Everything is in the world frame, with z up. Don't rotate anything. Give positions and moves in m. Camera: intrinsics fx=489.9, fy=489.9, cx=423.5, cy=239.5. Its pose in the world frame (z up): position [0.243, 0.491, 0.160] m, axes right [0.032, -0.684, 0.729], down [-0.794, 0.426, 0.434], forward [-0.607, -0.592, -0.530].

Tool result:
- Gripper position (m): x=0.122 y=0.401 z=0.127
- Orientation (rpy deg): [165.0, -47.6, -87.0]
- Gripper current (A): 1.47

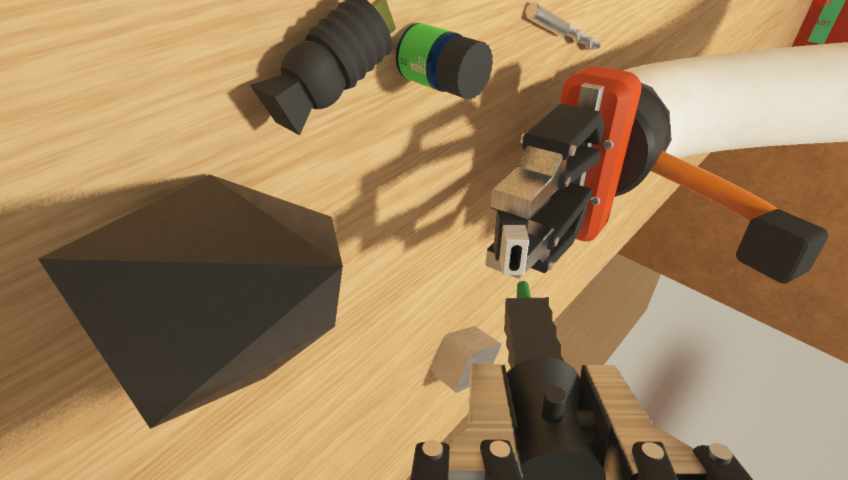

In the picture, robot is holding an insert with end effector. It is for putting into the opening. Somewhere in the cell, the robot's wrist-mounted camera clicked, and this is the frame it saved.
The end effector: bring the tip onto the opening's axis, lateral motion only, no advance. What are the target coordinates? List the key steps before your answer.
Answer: Now at x=0.122 y=0.401 z=0.127
Move by x=-0.005 y=-0.001 z=0.002
x: 0.122 - 0.005 = 0.117
y: 0.401 - 0.001 = 0.400
z: 0.127 + 0.002 = 0.129
Final answer: x=0.117 y=0.400 z=0.129
